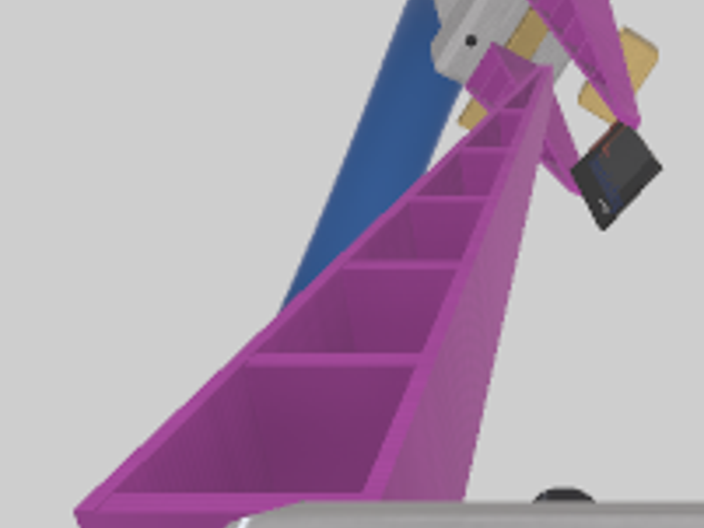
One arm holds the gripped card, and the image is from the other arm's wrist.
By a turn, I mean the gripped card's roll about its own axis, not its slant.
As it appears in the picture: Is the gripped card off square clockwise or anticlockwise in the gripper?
Clockwise

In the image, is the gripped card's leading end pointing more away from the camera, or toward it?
Toward
